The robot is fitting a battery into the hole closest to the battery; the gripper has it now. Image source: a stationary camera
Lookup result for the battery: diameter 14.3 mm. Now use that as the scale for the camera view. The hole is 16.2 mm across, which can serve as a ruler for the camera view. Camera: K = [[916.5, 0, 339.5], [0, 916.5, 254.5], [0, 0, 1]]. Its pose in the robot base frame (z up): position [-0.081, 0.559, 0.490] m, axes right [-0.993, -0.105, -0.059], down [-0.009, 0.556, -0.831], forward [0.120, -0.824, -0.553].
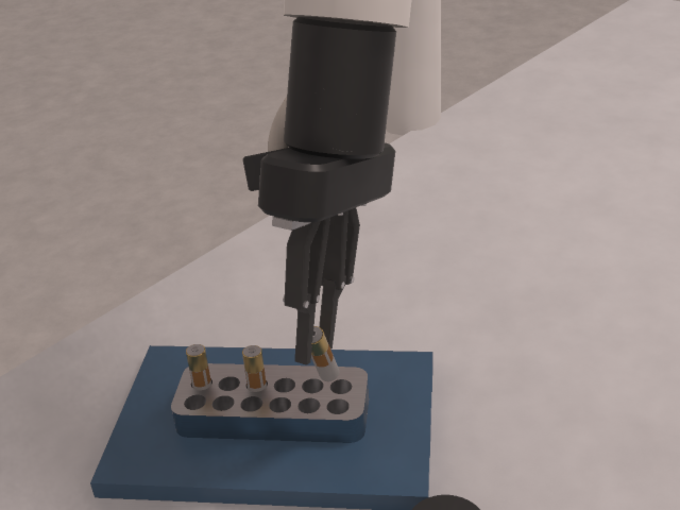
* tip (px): (329, 373)
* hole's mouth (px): (337, 406)
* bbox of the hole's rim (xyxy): [326, 398, 349, 414]
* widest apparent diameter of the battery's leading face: 20 px
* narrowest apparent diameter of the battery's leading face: 17 px
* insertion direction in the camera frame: [0.06, 0.83, 0.55]
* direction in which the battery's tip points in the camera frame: [0.21, 0.60, 0.77]
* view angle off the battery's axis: 33 degrees
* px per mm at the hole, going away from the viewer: 1.0
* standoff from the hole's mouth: 2.94 cm
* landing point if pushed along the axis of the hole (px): (332, 404)

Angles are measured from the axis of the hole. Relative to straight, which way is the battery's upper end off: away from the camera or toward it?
Its upper end is off toward the camera.

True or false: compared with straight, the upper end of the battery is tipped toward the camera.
True

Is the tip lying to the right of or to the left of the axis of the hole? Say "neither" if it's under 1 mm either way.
left

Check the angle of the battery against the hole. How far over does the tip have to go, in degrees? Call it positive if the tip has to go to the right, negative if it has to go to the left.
-10°

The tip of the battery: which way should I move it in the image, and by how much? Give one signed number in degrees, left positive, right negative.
10°

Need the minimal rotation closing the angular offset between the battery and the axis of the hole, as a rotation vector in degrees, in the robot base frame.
[19, -7, 0]

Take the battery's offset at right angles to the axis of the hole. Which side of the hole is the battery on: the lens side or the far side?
the far side

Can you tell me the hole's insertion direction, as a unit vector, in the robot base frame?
[0.00, 0.00, -1.00]
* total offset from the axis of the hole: 0.50 cm
